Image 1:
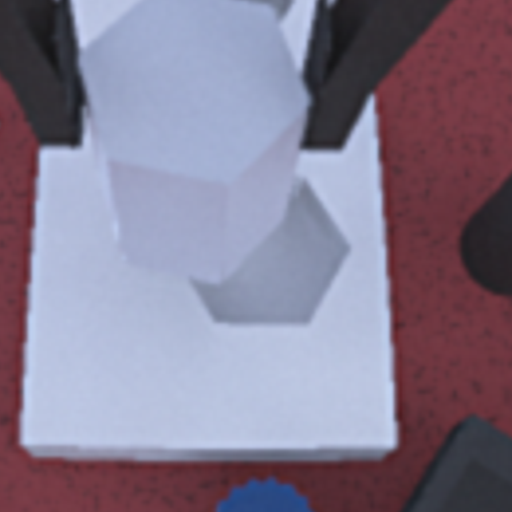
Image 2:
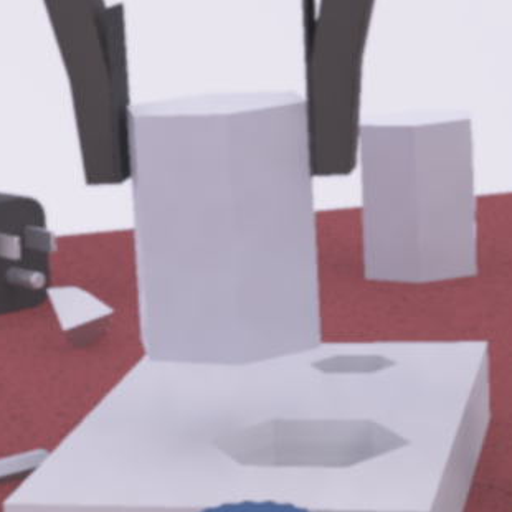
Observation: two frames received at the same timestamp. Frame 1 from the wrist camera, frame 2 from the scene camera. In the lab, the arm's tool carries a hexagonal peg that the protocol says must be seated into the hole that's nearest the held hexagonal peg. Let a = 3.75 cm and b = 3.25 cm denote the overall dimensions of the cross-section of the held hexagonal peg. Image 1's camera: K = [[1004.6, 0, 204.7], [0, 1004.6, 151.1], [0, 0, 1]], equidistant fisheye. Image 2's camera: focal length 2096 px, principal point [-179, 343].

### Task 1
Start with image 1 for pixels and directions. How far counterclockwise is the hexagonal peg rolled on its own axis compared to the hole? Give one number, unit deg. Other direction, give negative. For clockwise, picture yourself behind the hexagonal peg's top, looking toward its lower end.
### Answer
-12

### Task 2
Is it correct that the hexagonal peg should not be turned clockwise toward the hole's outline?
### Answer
Yes

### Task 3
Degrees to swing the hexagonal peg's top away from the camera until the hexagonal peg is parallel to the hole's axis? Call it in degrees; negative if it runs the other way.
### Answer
0

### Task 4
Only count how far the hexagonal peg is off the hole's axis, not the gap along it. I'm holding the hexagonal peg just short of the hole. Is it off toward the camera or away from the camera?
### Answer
It's off away from the camera.

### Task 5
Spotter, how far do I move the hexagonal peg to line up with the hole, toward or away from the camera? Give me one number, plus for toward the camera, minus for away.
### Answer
+1.8 mm

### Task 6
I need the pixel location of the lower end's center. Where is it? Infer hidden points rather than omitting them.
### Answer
[191, 198]

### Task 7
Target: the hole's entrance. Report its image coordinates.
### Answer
[261, 247]

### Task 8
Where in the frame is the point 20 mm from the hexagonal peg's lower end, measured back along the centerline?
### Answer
[191, 154]

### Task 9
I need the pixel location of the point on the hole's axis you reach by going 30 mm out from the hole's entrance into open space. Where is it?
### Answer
[272, 192]

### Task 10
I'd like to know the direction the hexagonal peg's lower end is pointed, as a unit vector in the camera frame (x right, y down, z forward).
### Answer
[-0.02, 0.43, 0.90]

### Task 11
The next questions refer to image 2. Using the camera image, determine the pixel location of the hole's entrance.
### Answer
[308, 442]

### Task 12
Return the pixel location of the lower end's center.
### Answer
[228, 343]

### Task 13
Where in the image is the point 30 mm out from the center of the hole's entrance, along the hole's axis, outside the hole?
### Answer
[301, 290]

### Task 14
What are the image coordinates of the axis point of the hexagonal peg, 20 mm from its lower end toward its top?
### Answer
[223, 243]

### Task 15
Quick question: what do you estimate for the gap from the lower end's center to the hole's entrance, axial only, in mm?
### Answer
18.9

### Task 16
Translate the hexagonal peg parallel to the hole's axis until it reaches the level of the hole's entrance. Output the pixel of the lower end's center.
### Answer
[234, 436]

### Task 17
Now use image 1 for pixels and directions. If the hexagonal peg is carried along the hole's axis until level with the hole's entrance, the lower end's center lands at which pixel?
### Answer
[190, 232]
